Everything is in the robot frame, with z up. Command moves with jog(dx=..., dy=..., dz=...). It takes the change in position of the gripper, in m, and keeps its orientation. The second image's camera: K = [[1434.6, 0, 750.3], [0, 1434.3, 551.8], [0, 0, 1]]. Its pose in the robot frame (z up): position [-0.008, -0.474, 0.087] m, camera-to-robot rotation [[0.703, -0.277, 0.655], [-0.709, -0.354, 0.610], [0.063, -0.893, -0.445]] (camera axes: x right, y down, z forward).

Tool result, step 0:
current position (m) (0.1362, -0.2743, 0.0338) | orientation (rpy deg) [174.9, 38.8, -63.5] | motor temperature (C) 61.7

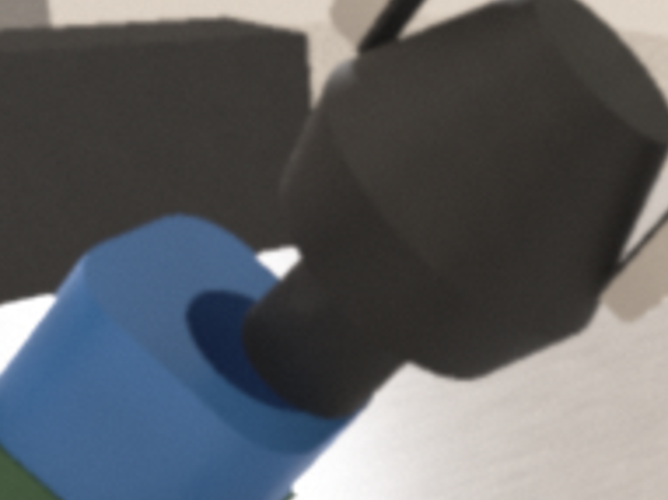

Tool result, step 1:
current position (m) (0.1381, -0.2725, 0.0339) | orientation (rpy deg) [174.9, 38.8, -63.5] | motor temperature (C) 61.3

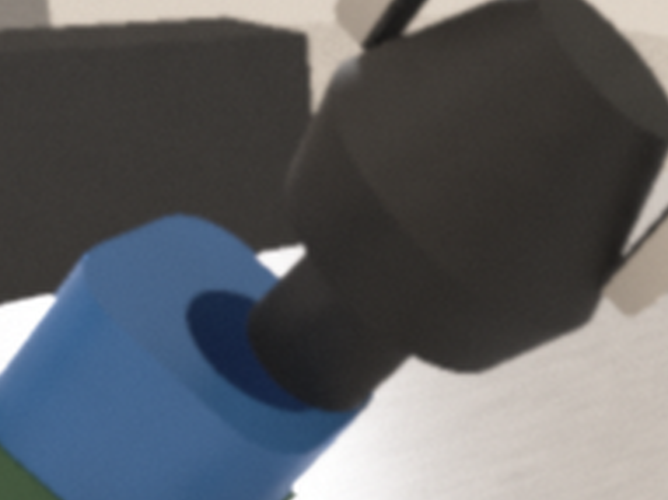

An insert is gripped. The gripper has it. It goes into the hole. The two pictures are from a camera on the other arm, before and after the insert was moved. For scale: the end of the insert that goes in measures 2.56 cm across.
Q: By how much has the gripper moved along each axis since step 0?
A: (0.0019, 0.0018, 0.0001)
